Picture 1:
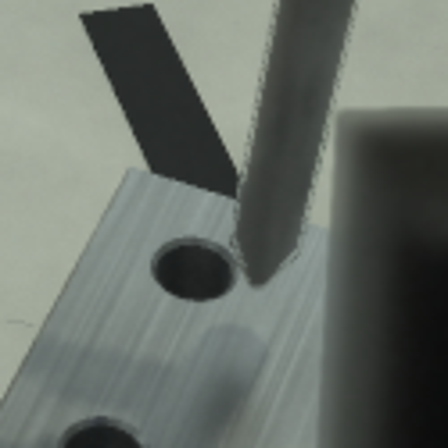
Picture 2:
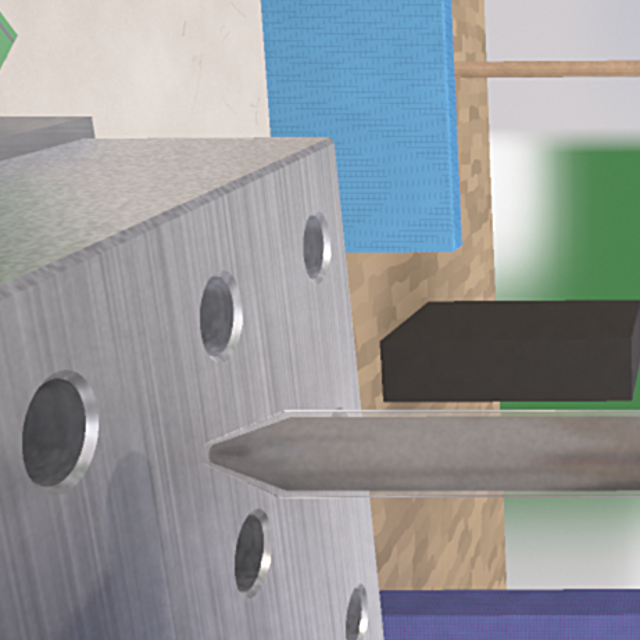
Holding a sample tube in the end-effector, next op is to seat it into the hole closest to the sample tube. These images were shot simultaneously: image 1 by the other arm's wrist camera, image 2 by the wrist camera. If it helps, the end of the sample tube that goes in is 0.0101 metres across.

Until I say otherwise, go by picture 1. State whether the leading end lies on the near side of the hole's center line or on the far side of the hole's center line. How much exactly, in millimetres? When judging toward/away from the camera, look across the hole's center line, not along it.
9.6 mm to the near side

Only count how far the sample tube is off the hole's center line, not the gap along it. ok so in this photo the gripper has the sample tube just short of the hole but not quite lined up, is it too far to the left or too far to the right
too far to the right

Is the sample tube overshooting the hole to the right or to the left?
right

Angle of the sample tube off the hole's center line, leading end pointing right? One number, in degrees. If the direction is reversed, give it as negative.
0
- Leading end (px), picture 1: [256, 284]
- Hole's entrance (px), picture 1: [194, 268]
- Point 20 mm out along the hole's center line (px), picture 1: [211, 171]
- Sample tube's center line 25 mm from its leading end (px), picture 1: [283, 156]
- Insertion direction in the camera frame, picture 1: [-0.05, 0.65, 0.76]
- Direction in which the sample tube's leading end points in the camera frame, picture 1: [-0.05, 0.64, 0.77]
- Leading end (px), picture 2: [206, 453]
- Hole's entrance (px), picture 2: [62, 432]
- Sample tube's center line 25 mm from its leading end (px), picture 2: [419, 453]
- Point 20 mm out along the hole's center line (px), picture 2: [252, 430]
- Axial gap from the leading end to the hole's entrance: 9.3 mm
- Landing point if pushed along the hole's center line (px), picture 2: [127, 454]
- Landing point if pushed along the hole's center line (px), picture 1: [247, 327]
